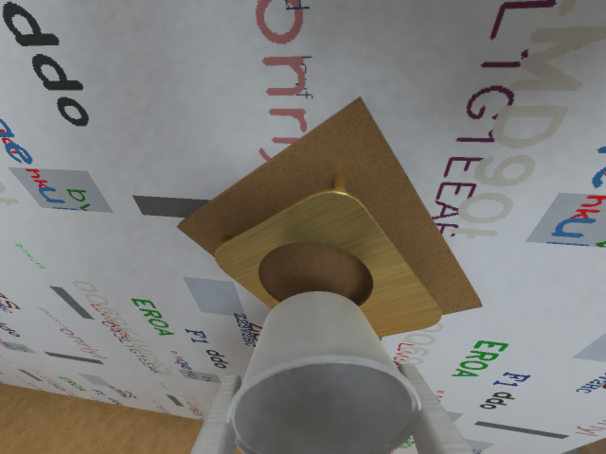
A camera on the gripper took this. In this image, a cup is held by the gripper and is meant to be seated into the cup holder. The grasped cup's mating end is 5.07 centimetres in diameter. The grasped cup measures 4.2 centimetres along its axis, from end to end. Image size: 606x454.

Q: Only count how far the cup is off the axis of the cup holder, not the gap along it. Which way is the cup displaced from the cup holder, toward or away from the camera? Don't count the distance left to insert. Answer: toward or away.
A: away
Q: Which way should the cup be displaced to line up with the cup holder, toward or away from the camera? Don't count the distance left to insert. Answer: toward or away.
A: toward
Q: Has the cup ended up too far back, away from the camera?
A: Yes
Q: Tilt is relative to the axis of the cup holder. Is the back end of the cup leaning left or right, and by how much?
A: Right, 10°
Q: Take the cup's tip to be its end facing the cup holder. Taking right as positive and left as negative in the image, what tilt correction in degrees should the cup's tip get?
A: 10°
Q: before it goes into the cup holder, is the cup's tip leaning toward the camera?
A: no
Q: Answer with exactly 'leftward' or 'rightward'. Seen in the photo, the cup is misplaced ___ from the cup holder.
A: rightward
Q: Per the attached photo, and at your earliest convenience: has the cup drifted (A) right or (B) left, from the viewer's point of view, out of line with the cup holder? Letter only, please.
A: A
